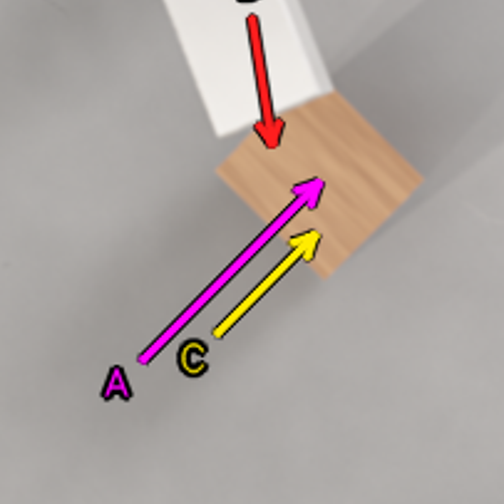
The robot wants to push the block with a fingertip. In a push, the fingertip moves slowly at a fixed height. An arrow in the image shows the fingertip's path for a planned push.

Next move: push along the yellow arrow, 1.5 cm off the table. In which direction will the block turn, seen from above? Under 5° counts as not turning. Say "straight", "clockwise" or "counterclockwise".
counterclockwise
